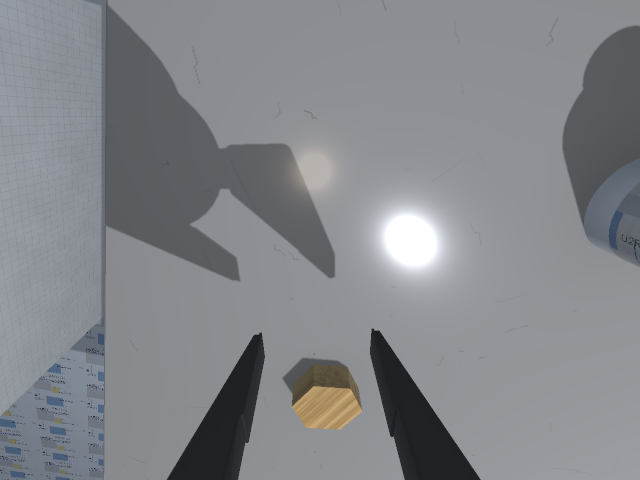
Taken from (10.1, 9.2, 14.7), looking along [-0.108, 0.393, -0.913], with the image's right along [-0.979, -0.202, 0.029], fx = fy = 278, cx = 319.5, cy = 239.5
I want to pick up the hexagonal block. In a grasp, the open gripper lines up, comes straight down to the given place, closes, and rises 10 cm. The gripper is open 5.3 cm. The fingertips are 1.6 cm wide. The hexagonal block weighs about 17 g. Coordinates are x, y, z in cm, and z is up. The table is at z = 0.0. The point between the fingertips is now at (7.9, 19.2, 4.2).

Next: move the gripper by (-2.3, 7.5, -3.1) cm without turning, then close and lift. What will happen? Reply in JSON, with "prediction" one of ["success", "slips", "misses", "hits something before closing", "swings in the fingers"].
{"prediction": "success"}
